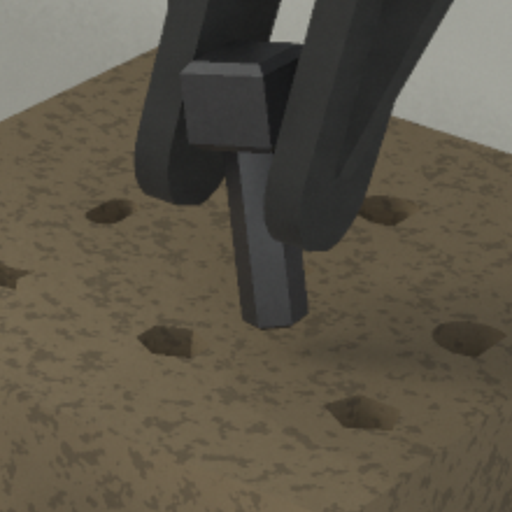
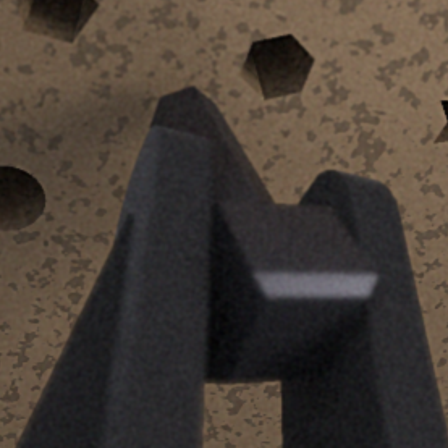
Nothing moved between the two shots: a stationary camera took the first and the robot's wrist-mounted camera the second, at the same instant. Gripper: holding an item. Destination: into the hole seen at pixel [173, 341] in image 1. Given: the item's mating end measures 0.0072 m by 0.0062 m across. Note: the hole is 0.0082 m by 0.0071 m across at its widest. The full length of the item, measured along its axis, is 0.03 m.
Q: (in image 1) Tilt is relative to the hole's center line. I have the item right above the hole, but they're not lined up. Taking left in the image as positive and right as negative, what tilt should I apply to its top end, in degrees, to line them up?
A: -13°

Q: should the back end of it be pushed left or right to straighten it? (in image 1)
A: right

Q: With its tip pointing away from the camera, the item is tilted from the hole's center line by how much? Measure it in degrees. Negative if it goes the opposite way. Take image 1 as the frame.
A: -6

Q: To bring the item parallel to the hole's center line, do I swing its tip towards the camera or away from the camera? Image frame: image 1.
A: away
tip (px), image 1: [275, 320]
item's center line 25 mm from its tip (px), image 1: [250, 95]
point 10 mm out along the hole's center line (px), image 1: [183, 257]
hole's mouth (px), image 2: [277, 67]
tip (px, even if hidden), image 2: [181, 113]
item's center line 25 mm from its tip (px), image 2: [272, 290]
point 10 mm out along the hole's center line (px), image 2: [292, 114]
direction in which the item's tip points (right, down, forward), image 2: [-0.34, -0.48, 0.81]
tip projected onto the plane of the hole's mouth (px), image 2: [181, 98]
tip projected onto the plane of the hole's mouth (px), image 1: [272, 348]
